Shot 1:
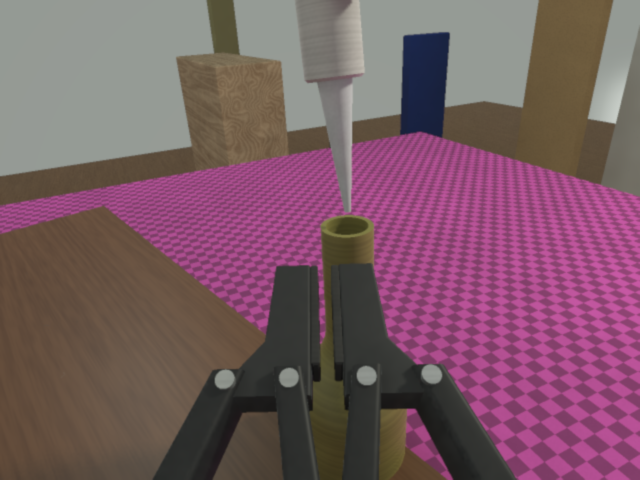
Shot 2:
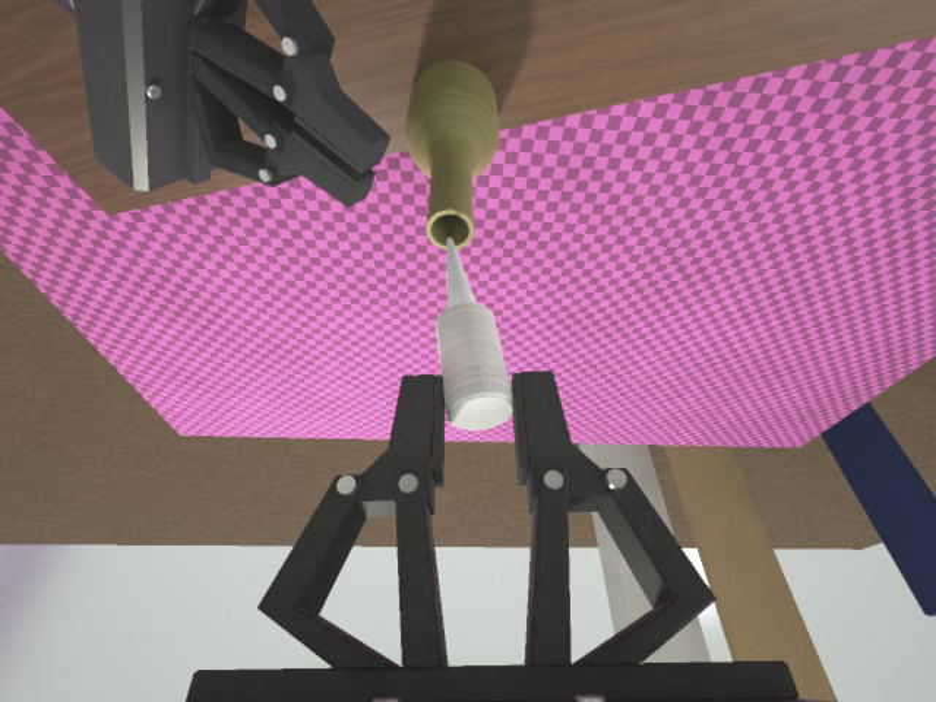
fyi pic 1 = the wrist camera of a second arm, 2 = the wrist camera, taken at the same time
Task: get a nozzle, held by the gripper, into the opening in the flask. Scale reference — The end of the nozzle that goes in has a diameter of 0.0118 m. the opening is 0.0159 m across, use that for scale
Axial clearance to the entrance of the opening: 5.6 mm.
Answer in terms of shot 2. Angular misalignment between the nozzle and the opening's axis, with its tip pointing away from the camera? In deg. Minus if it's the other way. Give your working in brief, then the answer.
If it were straight, the nozzle would be seen about 37° from end-on
It's seen about 37° from end-on
Its rear end leans 37 - 37 = 0°
Final answer: 0
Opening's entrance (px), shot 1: (347, 225)
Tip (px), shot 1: (347, 211)
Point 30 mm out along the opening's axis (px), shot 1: (345, 145)
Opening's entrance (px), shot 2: (450, 231)
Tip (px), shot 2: (449, 240)
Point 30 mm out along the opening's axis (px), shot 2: (448, 280)
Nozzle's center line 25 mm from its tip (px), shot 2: (457, 281)
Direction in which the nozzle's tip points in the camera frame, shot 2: [-0.14, -0.77, 0.62]
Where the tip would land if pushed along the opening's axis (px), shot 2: (449, 231)
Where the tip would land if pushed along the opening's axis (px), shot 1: (348, 225)
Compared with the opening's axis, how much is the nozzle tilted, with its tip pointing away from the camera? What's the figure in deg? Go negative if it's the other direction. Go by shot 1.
-6
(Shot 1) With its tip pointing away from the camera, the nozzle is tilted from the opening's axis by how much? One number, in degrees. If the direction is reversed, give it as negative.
-6
